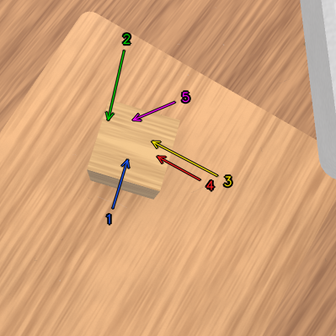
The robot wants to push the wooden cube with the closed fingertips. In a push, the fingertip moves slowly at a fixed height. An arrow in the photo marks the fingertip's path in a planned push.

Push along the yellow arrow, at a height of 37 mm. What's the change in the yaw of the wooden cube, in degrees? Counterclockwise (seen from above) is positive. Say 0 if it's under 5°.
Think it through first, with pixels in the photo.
The push goes from (217, 175) to (152, 141).
In the photo, it goes mostly left.
The center of mass is at (132, 152).
The push's line passes above the center of mass.
Pushing left, above the center of mass, turns it counterclockwise.
Answer: 23
